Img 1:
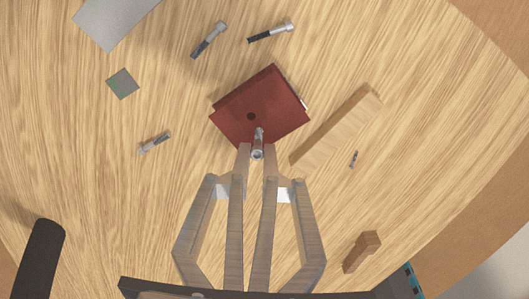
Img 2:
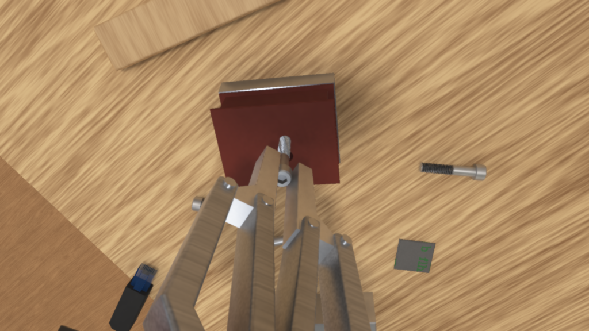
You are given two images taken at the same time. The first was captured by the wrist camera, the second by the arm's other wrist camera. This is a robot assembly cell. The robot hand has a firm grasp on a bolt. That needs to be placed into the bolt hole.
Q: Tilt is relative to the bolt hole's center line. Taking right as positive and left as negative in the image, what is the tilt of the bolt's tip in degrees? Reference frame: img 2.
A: -3°

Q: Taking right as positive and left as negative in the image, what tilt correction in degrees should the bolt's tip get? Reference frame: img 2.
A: 3°
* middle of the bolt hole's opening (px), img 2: (286, 156)
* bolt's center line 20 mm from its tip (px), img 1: (257, 143)
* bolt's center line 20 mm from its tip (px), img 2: (283, 161)
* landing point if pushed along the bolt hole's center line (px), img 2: (285, 136)
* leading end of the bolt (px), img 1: (259, 130)

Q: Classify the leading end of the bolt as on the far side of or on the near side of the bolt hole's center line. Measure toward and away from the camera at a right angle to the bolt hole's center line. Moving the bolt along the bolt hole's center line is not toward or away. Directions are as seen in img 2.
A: near side

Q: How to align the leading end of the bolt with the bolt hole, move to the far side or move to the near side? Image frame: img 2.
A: far side
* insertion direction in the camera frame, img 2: [0.07, -0.52, 0.85]
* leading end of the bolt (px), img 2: (284, 140)

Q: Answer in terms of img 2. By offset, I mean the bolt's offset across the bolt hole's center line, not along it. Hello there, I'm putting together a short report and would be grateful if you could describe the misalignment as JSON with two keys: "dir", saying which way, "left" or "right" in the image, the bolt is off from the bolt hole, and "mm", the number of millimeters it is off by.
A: {"dir": "left", "mm": 2.4}

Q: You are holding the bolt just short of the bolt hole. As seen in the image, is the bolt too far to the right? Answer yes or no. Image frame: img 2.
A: No
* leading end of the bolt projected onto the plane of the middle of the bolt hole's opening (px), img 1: (259, 128)
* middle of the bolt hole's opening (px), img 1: (251, 116)
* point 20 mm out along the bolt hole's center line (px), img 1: (250, 128)
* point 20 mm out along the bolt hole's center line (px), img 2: (283, 176)
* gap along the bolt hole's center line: 4.0 mm

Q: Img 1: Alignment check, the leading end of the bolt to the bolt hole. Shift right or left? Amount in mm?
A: 6.1 mm left

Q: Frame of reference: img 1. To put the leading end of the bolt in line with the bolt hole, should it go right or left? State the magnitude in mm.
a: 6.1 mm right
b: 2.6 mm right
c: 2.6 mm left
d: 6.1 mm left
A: d

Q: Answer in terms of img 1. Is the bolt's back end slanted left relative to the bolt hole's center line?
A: yes

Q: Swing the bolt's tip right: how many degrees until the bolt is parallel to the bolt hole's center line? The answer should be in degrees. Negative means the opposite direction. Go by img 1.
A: -3
